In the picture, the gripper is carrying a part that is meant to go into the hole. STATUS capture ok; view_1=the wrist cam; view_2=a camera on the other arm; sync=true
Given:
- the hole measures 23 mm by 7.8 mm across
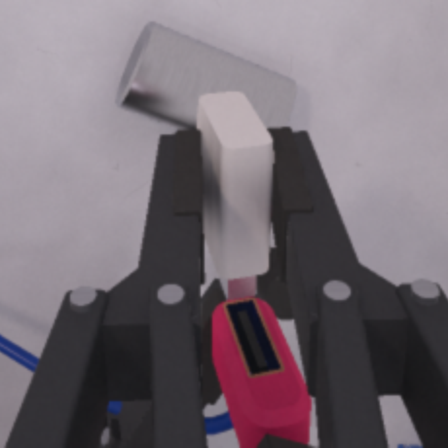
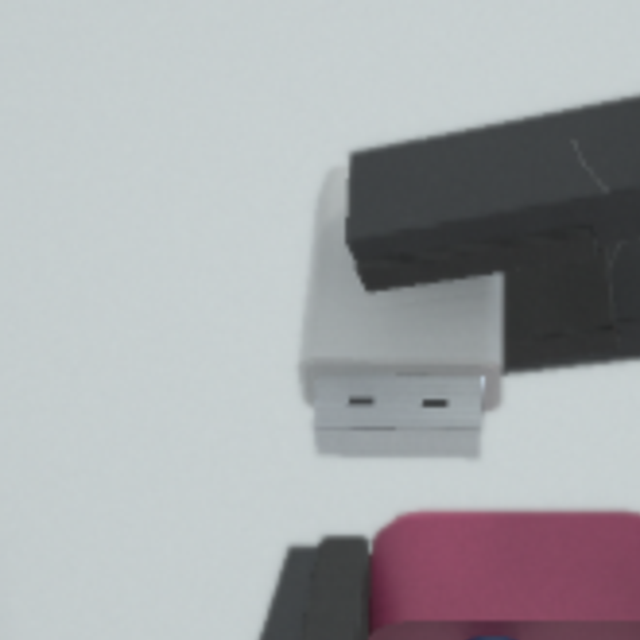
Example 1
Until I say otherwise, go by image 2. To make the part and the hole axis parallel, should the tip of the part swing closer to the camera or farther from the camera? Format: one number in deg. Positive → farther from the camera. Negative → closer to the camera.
1
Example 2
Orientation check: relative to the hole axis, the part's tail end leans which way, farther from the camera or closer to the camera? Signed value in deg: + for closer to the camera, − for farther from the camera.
-1
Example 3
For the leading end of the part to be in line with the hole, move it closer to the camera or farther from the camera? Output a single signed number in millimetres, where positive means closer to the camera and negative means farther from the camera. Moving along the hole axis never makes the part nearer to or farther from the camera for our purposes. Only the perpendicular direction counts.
-2.5
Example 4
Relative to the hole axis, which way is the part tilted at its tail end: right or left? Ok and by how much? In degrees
right, 1°
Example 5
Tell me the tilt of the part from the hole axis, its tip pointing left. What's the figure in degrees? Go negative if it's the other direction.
1
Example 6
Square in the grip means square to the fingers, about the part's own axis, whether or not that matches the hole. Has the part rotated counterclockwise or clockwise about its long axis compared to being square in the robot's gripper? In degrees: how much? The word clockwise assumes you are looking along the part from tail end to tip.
counterclockwise, 13°
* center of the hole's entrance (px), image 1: (252,335)
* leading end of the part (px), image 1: (229,267)
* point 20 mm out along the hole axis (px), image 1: (253,272)
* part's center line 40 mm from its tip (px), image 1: (233,138)
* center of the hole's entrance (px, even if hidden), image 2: (489,530)
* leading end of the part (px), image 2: (397,444)
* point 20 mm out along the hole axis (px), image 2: (487,402)
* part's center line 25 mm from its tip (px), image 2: (405,298)
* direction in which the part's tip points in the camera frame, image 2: [-0.02, 0.78, -0.63]
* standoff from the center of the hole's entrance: 11.6 mm
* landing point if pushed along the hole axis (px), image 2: (395,521)
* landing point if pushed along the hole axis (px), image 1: (228,301)
